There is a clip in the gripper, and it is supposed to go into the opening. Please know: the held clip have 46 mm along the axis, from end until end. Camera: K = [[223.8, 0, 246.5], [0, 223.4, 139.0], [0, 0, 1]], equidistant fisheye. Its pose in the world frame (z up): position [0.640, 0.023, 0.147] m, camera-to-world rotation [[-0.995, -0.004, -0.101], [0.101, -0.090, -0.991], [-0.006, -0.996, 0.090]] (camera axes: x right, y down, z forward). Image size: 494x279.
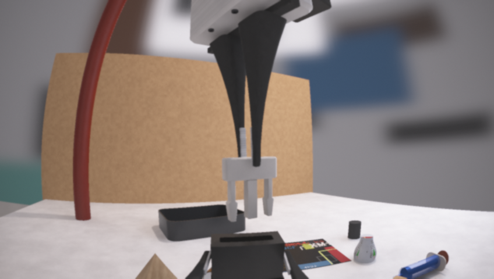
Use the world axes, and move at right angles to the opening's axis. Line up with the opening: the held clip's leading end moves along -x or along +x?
+x
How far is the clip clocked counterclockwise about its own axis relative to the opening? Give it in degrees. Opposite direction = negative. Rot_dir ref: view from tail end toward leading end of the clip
+18.4
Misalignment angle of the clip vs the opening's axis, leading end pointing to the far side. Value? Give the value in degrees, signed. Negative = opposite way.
-4.0
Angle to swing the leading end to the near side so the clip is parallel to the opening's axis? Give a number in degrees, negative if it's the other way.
-4.0
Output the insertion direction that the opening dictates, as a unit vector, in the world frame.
[0.00, -0.11, -0.99]
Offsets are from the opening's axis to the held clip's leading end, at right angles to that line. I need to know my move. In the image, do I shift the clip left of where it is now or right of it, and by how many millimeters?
Left of it, 2.9 mm
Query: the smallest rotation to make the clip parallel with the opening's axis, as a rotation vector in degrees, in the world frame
[-4, 0, 0]
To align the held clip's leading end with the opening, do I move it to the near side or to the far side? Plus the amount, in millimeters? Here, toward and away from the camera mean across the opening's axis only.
Near side, 12.7 mm
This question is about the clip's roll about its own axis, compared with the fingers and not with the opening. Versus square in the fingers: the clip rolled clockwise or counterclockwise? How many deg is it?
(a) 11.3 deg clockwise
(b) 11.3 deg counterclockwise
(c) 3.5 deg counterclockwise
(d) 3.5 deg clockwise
a
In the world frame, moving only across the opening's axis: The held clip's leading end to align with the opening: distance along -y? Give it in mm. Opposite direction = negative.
-12.2
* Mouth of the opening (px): (246, 238)
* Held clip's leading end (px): (250, 217)
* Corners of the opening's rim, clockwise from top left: (219, 237), (271, 234), (274, 239), (219, 242)
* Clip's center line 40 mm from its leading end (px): (250, 165)
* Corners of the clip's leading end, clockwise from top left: (227, 219), (267, 213), (272, 215), (231, 221)
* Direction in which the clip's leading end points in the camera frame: [0.01, 1.00, -0.05]
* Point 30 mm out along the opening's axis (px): (246, 200)
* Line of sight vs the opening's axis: 63.2 deg
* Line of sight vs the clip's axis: 72.7 deg
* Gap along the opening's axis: 12.1 mm
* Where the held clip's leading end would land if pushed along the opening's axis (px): (250, 231)
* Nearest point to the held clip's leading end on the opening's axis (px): (246, 223)
